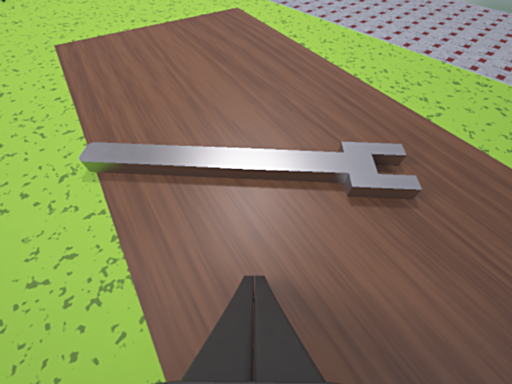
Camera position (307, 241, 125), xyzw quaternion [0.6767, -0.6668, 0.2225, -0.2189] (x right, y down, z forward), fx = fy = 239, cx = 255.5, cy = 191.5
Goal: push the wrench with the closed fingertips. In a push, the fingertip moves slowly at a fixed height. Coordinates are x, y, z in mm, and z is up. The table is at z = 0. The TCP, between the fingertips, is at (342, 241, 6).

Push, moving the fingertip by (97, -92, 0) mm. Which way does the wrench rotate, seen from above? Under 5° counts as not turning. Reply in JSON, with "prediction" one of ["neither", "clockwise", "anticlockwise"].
{"prediction": "anticlockwise"}

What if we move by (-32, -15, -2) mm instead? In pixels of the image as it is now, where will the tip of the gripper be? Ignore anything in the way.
(289, 360)

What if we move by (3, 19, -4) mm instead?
(216, 274)
